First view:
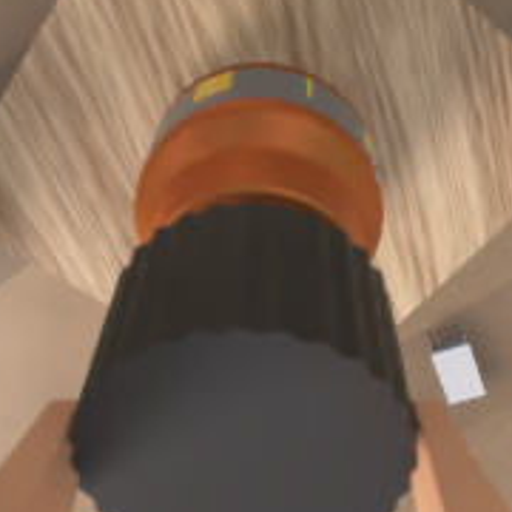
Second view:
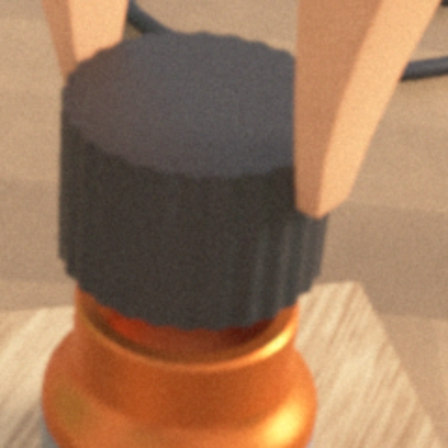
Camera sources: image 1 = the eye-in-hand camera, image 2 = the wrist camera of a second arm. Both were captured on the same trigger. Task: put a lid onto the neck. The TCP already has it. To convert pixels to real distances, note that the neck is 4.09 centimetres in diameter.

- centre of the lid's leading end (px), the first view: (252,321)
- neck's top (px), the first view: (255,286)
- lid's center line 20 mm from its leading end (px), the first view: (247,407)
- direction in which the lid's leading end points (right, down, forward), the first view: [0.00, -0.55, 0.83]
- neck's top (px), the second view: (186,294)
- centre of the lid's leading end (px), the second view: (189,247)
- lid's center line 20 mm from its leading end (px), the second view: (197,152)
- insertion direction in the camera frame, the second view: [-0.02, 0.82, 0.58]
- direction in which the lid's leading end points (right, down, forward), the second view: [-0.02, 0.82, 0.57]
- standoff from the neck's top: 11 mm
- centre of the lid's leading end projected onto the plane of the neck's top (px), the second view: (185,295)
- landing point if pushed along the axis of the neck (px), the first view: (254,283)

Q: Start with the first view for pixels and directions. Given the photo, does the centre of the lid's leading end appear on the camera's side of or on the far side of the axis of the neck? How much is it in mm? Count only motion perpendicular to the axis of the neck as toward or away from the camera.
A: 1 mm to the camera's side

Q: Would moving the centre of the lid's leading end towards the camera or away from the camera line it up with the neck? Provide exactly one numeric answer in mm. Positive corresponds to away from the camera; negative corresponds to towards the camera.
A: +1

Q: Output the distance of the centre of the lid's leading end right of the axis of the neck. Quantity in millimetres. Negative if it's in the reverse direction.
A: 0

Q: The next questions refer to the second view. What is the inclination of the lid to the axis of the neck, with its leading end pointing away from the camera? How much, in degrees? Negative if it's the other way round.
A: 0
